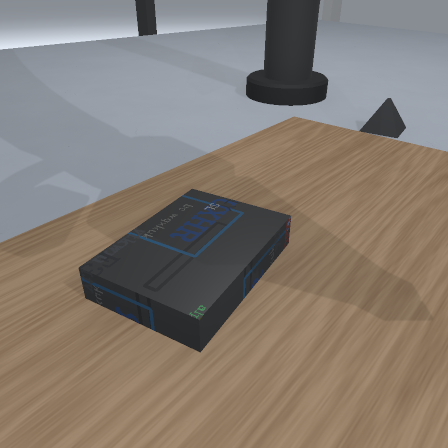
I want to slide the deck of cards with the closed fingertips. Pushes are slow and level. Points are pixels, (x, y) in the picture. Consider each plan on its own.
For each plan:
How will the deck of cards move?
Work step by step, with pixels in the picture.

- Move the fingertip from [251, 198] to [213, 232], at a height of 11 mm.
Center of mass: [195, 254]
The line of the push goes through the center of mass.
That leaves almost no lever to turn it.
Answer: It slides along with almost no turn.

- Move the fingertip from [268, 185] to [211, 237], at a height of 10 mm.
Center of mass: [195, 254]
The line of the push goes through the center of mass.
That leaves almost no lever to turn it.
Answer: It slides along with almost no turn.
